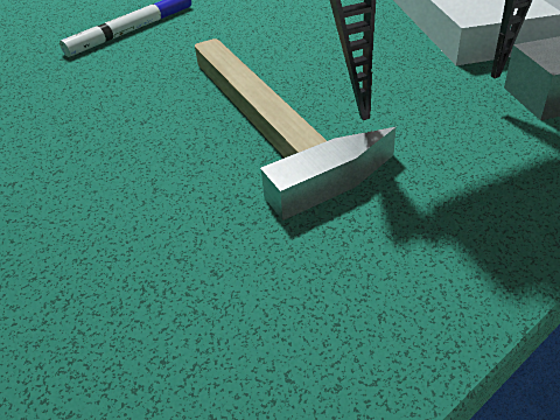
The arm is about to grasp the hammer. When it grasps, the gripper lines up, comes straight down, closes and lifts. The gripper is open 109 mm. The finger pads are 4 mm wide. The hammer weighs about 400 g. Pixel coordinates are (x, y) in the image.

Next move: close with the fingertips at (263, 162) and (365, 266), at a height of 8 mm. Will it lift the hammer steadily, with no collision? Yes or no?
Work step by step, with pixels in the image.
Way in: clear.
The fingers overlap it by 17 mm from their tips.
Width at the pads: 26 mm
Once gripped, the pads press on it about 15° from head-on.
Weight: about 400 g
Center of mass: (315, 161), 28 mm horizontally from the middle of where it's gripped
The pads can hold that.
Answer: Yes
